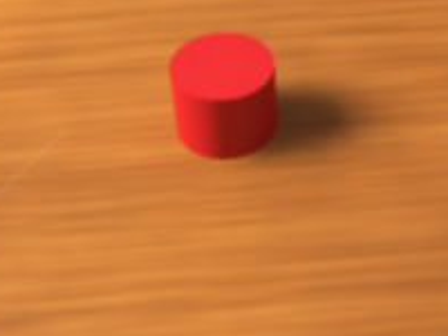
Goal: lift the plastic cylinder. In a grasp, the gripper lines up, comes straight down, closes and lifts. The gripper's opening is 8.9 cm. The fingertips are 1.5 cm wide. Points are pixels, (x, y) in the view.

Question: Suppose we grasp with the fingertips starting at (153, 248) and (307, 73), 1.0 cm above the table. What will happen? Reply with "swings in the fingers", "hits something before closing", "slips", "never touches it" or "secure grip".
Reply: slips
